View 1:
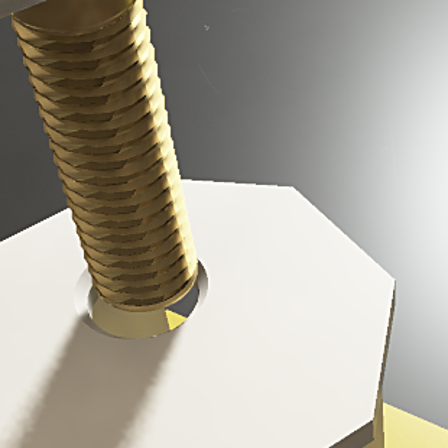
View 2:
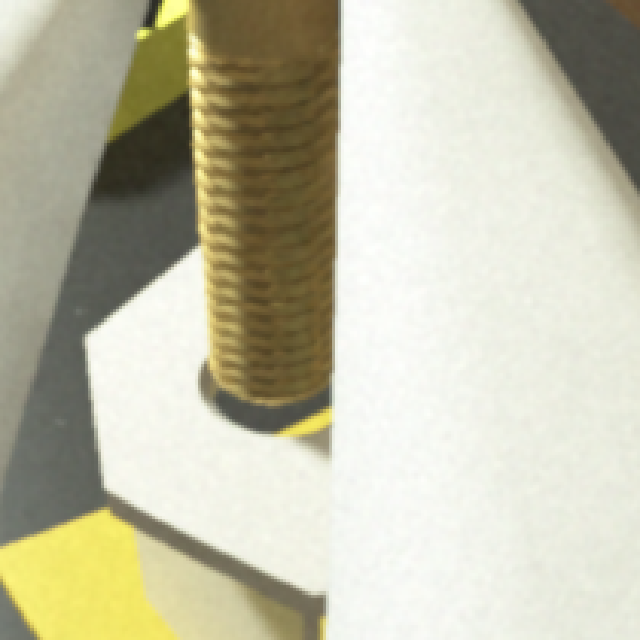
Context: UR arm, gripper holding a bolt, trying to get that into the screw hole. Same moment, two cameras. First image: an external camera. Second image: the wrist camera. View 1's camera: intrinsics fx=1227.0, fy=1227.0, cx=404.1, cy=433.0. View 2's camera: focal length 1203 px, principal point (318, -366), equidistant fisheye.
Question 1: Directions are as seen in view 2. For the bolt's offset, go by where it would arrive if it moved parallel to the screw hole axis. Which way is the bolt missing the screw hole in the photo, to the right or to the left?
It's missing it to the left.

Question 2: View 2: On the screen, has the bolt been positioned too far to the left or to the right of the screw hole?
It has been positioned too far to the left.

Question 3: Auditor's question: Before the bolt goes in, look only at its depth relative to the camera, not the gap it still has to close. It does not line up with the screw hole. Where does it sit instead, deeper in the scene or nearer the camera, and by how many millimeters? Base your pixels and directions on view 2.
Deeper in the scene, 2 mm

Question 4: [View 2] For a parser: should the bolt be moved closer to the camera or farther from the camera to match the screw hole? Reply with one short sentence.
It should be moved closer to the camera.

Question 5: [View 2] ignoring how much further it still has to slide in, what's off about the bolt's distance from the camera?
it's too far
